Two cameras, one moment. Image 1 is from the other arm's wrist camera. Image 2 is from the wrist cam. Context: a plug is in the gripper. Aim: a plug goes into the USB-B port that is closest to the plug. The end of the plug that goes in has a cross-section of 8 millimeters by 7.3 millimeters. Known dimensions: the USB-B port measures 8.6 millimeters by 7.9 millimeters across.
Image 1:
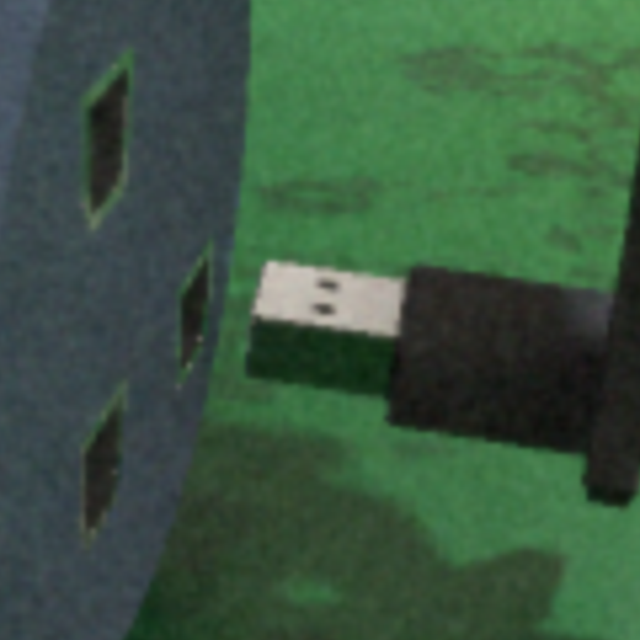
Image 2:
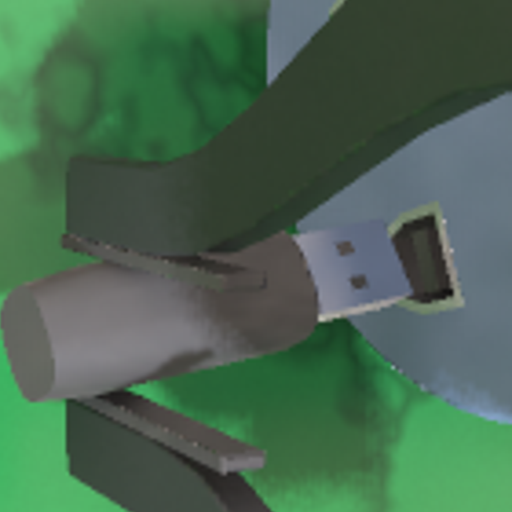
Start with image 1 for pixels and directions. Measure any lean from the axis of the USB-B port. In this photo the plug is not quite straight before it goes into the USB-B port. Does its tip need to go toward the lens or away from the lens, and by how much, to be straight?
Away from the lens, 6.3°
